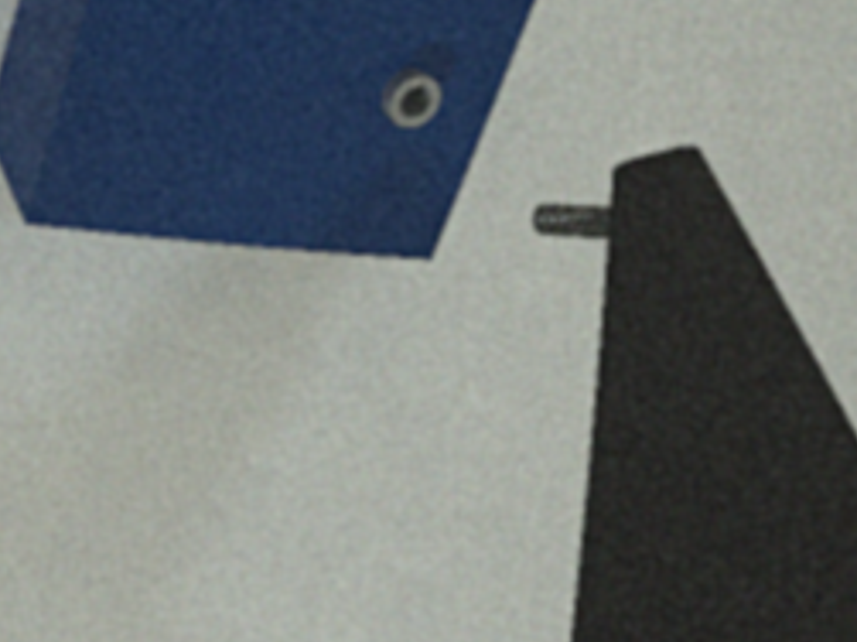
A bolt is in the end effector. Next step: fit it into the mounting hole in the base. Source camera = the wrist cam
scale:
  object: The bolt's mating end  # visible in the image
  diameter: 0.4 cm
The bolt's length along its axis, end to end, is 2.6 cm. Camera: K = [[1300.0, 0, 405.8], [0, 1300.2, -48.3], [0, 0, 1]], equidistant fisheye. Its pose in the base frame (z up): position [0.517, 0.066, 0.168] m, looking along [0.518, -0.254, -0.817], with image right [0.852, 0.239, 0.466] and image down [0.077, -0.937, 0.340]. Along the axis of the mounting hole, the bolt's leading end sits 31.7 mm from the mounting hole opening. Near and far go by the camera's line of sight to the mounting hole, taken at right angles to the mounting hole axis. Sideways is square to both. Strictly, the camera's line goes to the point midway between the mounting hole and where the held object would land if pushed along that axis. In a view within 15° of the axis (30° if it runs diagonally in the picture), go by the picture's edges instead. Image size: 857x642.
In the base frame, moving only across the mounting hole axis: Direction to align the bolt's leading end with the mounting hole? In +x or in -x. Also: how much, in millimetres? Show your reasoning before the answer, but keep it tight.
Move down in the image ≈ -0.3 mm, along [-0.56, -0.83, 0.00]
Move away from the camera ≈ -0.5 mm, along [0.83, -0.56, 0.00]
x: -0.3 × -0.56 + -0.5 × 0.83 = -0.2 mm
=> -x, 0.2 mm

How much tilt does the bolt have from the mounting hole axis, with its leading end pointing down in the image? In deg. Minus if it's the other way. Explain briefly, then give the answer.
Leading end at (541, 219)
10 mm back along its center line: (607, 222)
If it were straight, that would be at (588, 261)
The difference has a component of 41.7 px up in the image
At about 8.73 px/mm, that's 41.7 / 8.73 = 4.8 mm
Its back end leans asin(4.8 / 10) = 29° that way, so its leading end points down in the image
=> 29

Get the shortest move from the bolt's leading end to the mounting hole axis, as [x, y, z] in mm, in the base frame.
[-0.3, 0.5, 0.0]

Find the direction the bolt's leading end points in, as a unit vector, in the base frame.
[-0.21, -0.44, -0.88]

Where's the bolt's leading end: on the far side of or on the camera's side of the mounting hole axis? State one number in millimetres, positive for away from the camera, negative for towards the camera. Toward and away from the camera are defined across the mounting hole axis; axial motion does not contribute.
0.5

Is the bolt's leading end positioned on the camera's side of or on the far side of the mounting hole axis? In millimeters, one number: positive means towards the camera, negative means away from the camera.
-0.5

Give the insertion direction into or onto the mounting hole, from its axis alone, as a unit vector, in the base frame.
[0.00, 0.00, -1.00]
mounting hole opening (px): (415, 102)
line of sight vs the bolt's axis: 50°
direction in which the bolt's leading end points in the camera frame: [-0.69, 0.10, 0.72]
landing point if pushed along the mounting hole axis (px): (416, 105)
